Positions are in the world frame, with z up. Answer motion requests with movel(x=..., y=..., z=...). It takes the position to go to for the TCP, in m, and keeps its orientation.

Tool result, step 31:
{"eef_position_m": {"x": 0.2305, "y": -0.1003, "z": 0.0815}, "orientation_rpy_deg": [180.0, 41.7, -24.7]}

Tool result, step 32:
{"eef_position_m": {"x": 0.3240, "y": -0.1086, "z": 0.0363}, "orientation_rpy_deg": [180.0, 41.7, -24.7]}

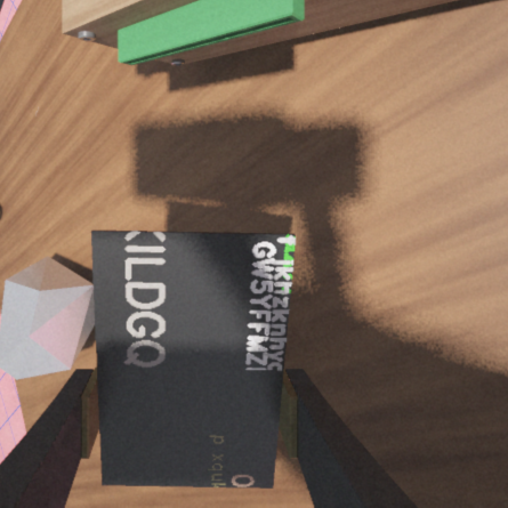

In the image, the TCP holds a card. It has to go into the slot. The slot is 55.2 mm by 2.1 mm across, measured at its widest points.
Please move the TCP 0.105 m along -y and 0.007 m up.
movel(x=0.3240, y=-0.2136, z=0.0433)
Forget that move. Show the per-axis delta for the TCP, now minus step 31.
{"x": 0.0935, "y": -0.0083, "z": -0.0452}
